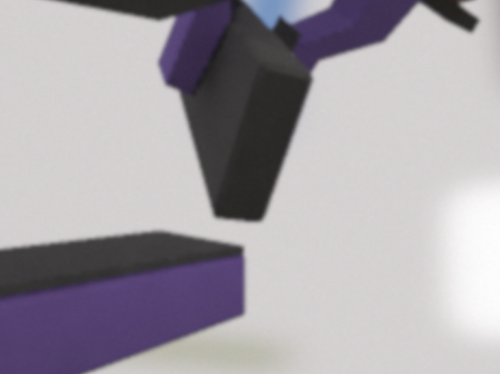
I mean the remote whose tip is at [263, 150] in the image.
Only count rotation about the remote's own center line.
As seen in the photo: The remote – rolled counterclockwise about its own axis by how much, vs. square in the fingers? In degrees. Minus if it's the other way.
11.4

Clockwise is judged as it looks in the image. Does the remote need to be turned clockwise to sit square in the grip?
Yes

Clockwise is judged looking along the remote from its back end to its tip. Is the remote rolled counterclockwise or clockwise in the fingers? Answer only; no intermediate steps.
Clockwise

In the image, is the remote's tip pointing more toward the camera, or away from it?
Toward
